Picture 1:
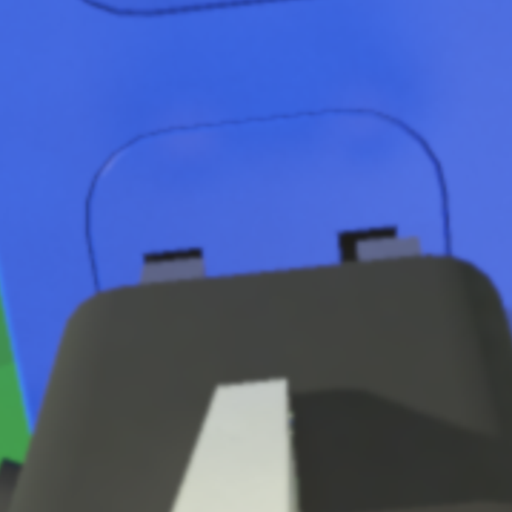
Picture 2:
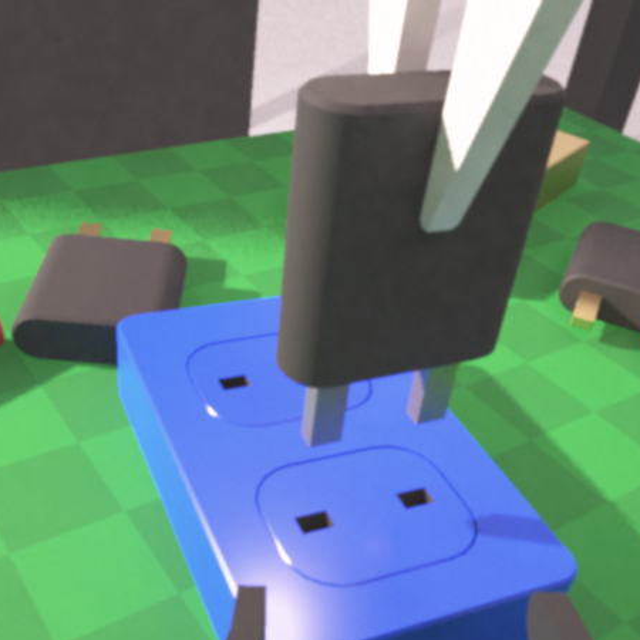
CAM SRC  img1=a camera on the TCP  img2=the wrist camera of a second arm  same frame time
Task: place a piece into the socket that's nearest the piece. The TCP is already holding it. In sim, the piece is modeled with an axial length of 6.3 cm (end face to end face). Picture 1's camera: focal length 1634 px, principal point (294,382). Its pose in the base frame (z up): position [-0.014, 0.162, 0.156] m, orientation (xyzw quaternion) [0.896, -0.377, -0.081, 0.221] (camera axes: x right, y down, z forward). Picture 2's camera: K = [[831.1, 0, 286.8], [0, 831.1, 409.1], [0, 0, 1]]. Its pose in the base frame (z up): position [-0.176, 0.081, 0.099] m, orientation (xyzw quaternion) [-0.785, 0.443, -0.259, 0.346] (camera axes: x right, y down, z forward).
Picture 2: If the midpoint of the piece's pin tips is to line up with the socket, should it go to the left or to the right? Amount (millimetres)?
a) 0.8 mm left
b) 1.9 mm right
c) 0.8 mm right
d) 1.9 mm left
b
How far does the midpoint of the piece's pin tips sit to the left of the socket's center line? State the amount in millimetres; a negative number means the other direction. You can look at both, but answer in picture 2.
1.9
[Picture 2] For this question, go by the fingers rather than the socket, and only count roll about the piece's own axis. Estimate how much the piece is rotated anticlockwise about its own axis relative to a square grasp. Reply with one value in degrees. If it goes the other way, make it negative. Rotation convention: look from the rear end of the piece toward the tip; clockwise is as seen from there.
0.0
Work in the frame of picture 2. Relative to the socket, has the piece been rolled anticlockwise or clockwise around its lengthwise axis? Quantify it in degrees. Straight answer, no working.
0.0°
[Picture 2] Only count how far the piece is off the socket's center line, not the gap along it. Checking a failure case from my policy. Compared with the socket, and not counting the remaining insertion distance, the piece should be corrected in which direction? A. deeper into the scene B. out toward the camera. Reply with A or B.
B
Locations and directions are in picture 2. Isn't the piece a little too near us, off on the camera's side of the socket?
No
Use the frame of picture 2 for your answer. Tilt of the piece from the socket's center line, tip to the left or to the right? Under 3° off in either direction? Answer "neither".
neither
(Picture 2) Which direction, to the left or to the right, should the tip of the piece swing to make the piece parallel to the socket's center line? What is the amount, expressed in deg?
left, 1.4°
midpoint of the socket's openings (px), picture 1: (271,257)
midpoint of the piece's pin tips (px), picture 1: (282,266)
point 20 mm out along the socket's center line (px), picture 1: (273,334)
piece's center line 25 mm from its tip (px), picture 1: (281,373)
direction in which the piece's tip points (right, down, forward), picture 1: [0.00, -0.44, 0.90]
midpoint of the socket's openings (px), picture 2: (366,509)
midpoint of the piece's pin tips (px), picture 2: (374,428)
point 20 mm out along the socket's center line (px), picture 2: (384,431)
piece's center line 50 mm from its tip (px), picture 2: (422,172)
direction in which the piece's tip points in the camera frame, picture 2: [-0.08, 0.78, 0.62]
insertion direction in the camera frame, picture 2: [-0.10, 0.77, 0.63]
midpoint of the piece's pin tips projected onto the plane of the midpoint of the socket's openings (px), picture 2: (361,488)
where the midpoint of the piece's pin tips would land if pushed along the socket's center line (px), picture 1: (280,210)
